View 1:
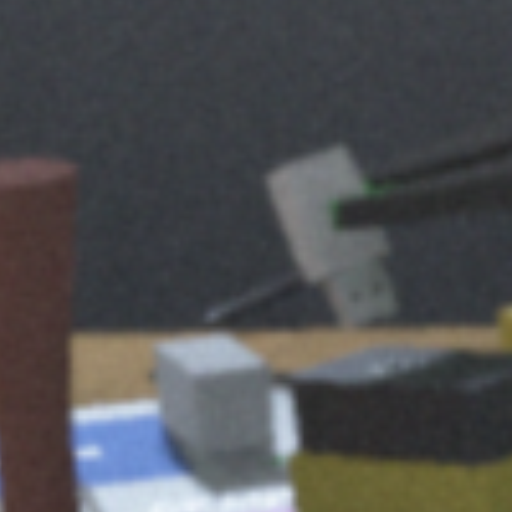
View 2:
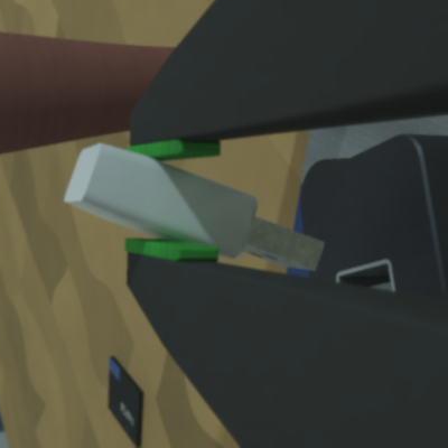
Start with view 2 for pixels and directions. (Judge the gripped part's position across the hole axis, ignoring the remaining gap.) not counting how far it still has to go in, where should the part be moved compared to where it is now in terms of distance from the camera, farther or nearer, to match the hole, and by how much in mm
nearer, 1.2 mm

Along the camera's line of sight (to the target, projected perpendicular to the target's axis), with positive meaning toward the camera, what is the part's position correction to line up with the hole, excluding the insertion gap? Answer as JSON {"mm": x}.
{"mm": 1.2}

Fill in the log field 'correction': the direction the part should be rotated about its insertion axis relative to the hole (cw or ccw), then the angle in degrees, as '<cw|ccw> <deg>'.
ccw 15

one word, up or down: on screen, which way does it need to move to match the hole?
down

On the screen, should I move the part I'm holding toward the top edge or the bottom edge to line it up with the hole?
bottom

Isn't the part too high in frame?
Yes

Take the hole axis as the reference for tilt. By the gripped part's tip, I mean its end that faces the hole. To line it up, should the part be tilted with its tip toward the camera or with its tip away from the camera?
Tilt it 5° with its tip away from the camera.

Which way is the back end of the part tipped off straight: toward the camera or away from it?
The back end is tipped away from the camera.

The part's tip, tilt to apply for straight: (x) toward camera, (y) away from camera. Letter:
y

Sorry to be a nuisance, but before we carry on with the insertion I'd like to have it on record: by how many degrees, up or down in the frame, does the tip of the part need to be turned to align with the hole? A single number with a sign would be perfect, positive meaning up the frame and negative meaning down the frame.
+19°

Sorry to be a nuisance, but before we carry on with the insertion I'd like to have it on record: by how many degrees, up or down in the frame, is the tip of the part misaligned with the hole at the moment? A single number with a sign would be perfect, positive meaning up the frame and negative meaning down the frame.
-19°

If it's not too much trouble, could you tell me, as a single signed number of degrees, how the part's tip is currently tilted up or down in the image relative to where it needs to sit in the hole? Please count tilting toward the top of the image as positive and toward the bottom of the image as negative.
-19°
